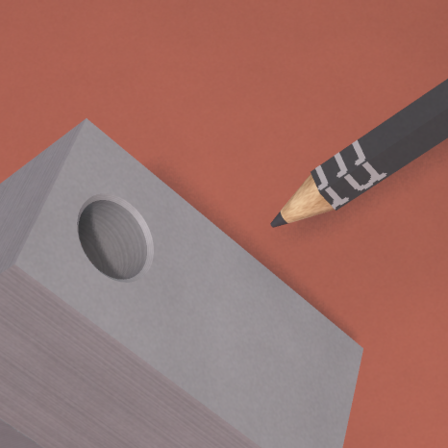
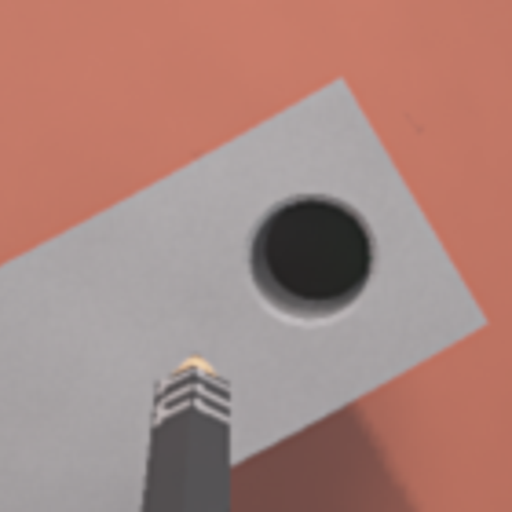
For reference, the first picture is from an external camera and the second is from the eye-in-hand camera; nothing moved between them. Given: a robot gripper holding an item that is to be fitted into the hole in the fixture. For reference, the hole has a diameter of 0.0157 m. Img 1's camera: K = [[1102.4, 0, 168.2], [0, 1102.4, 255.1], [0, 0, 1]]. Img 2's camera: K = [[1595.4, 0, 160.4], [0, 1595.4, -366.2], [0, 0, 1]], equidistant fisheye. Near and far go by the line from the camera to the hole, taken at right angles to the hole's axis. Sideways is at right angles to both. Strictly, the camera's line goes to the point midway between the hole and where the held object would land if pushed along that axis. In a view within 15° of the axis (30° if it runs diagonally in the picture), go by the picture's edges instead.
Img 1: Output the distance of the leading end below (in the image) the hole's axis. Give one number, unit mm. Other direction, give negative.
11.9
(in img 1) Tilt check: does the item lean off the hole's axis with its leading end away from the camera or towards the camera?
Towards
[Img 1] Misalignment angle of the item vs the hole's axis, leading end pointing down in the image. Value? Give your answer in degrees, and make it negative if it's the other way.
5
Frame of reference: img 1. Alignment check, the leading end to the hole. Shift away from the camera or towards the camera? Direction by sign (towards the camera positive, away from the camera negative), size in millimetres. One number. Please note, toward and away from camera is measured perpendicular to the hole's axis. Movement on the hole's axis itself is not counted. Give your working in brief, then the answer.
Leading end at [271, 225], hole at [116, 237]
Gap along the axis ≈ 25.0 mm
Pushed straight in, it lands at [180, 274]
Its miss has a component of 37.8 px away from the camera
Scale that way ≈ 3.78 px/mm
Offset = 37.8 / 3.78 = 10.0 mm
So: 10.0
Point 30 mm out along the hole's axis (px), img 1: [225, 171]
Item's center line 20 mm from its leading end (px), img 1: [366, 162]
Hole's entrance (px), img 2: [310, 260]
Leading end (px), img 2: [196, 357]
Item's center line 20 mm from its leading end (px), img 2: [191, 436]
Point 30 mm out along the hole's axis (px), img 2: [300, 273]
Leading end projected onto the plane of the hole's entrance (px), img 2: [216, 336]
